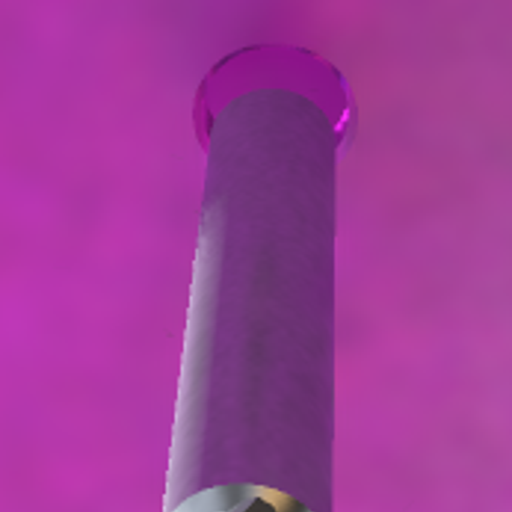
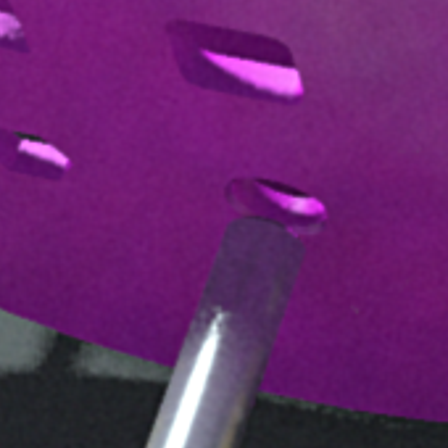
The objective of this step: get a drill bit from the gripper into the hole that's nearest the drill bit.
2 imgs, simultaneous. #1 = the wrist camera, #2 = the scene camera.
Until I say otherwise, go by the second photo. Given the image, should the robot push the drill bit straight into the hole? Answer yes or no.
Yes. It's lined up and straight, so slide it straight in.
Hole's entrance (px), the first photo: (275, 116)
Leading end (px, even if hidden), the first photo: (273, 137)
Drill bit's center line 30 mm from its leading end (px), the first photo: (253, 437)
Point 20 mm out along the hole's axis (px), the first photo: (263, 290)
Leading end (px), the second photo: (268, 232)
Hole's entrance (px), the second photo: (276, 206)
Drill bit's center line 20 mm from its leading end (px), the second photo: (202, 421)
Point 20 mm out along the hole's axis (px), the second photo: (212, 392)
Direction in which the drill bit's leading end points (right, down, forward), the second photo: [0.27, -0.80, 0.54]
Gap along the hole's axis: 2.9 mm
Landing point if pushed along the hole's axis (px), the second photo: (277, 206)
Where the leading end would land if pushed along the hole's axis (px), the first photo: (274, 115)
